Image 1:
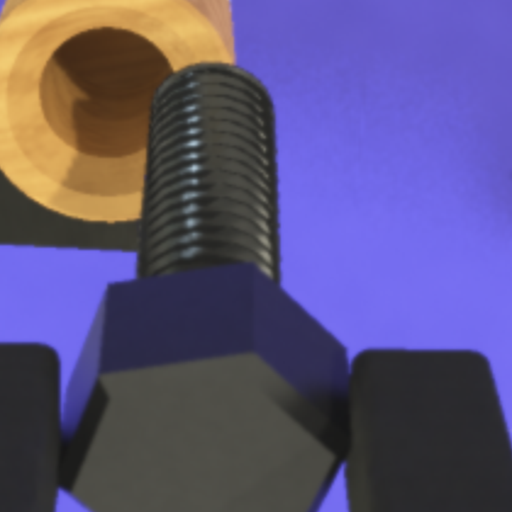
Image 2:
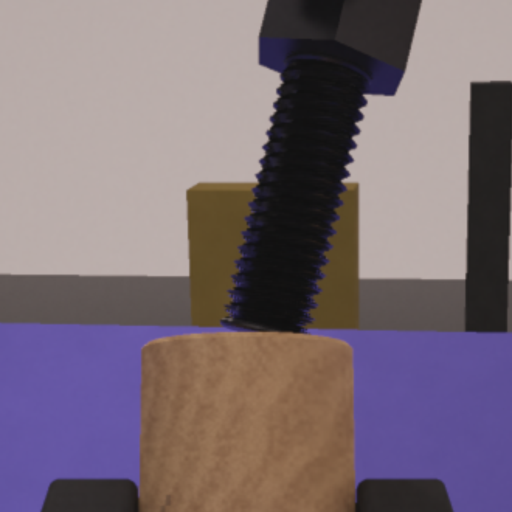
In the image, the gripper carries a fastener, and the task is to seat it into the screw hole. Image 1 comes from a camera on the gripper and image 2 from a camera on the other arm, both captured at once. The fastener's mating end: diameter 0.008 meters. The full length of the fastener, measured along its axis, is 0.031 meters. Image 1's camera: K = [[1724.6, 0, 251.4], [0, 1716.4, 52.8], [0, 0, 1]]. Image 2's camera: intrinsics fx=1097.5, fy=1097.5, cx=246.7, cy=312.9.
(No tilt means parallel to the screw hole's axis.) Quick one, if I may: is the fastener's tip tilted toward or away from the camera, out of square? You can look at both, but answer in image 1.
Toward
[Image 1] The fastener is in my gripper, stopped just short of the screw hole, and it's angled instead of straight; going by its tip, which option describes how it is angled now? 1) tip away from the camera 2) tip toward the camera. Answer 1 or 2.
2
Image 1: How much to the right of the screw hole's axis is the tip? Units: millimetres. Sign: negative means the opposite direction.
6.6
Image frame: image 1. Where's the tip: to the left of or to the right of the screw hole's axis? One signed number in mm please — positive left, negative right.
-6.6
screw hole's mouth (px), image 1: (107, 102)
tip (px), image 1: (212, 112)
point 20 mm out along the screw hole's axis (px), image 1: (88, 223)
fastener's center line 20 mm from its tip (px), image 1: (206, 320)
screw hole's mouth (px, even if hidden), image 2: (247, 345)
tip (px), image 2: (263, 335)
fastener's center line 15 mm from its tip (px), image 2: (305, 165)
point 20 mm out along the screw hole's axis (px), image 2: (247, 100)
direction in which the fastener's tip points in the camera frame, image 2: [-0.24, 0.97, -0.08]
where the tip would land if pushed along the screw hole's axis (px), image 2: (263, 355)
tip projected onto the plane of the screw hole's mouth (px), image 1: (212, 103)
